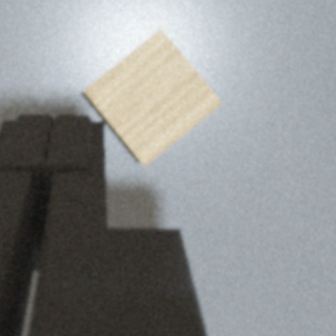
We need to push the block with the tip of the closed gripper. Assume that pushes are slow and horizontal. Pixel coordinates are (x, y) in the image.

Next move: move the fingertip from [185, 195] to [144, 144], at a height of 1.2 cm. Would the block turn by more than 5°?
Yes.
